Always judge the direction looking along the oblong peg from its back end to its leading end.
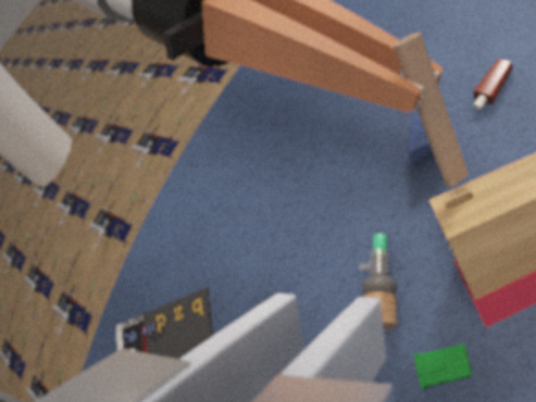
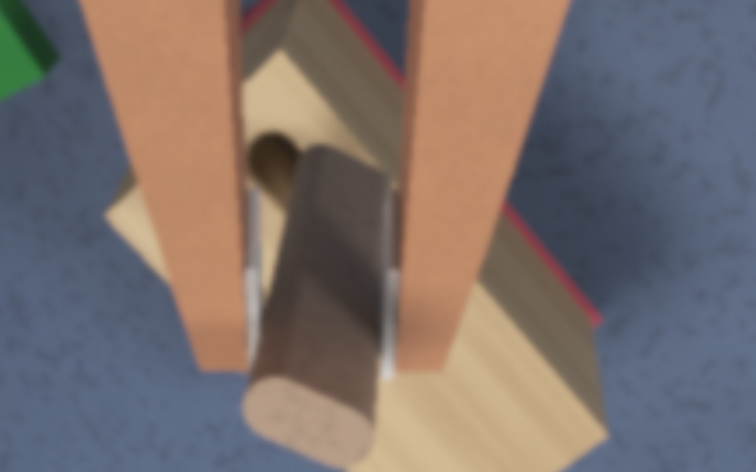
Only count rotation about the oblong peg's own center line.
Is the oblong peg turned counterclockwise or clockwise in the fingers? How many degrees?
clockwise, 24°
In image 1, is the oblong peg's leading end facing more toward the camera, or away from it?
away
